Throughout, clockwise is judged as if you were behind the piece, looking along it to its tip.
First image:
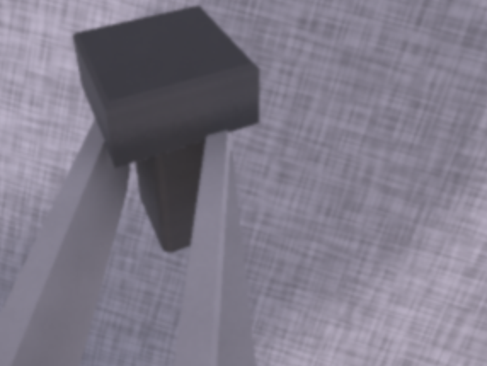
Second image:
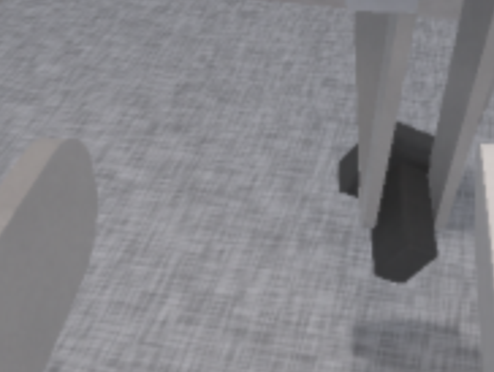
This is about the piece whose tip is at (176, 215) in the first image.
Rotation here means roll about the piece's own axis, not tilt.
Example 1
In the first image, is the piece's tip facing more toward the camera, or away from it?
away

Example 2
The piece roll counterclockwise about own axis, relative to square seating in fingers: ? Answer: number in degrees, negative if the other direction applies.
+27

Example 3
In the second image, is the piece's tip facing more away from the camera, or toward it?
toward
